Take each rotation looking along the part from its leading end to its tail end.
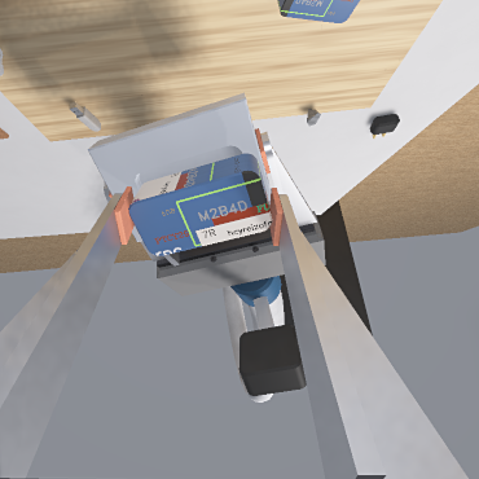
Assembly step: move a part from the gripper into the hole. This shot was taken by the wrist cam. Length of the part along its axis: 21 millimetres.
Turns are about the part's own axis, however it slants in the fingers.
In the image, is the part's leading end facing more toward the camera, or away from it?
Away
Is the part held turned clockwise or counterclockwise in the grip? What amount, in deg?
Clockwise, 18°
